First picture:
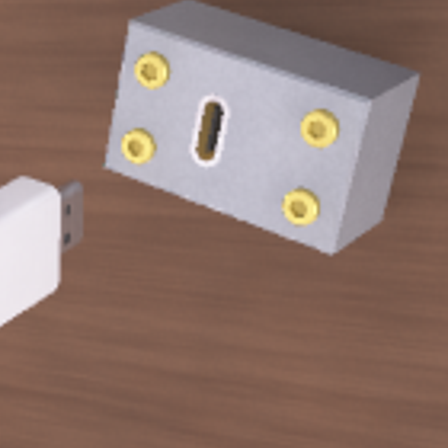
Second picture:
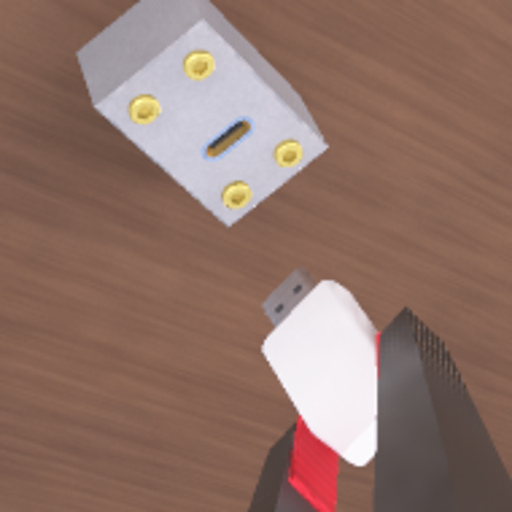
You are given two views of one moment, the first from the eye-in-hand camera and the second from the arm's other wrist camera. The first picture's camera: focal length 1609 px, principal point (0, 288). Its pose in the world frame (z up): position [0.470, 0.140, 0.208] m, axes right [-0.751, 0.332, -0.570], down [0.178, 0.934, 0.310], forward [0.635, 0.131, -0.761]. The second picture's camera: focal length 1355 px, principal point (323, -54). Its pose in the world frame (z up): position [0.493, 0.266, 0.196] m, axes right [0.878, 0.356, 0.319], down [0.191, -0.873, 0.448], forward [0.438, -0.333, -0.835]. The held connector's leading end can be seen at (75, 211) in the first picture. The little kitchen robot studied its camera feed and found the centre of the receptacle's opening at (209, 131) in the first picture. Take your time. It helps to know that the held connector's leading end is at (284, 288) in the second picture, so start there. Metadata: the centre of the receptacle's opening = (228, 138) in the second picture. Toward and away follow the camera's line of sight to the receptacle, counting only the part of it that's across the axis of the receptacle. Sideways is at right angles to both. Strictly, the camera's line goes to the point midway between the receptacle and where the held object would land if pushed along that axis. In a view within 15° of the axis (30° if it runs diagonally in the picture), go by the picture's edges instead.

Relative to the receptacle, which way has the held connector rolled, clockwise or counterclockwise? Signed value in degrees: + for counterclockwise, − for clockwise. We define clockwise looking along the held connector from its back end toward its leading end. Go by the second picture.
5

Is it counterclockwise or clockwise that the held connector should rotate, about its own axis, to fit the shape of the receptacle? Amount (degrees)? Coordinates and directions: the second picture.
clockwise, 5°

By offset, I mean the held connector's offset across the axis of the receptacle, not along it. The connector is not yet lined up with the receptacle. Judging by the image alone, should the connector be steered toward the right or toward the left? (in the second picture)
Toward the right

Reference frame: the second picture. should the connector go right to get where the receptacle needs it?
yes

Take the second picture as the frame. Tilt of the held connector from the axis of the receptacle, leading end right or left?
left

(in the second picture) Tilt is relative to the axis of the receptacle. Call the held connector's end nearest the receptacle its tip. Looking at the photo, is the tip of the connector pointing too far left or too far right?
It's pointing too far left.

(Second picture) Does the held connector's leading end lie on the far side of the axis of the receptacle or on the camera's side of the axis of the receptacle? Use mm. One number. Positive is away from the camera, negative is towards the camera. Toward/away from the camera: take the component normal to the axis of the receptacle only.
-2.5

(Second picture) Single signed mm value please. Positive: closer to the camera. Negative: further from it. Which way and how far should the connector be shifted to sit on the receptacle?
-2.5
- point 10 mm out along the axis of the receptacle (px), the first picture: (174, 149)
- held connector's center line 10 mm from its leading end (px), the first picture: (24, 242)
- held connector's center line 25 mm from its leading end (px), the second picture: (363, 409)
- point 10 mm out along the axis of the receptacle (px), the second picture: (244, 174)
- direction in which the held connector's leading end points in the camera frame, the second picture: [-0.42, -0.41, 0.81]
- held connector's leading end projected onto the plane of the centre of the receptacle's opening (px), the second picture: (214, 131)
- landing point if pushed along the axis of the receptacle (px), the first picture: (229, 132)
